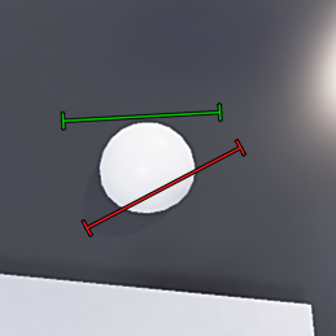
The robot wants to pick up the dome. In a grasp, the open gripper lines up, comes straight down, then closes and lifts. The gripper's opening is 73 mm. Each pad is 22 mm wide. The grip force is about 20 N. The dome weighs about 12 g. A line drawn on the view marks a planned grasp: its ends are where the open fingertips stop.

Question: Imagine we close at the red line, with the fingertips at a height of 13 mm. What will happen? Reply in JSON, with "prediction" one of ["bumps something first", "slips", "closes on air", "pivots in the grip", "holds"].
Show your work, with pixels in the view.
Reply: Open fingertips: [87, 228] and [240, 147]
Way in: clear.
The fingers overlap it by 7 mm from their tips.
They meet a corner or a slope.
That's too steep for friction to hold.
Answer: {"prediction": "slips"}
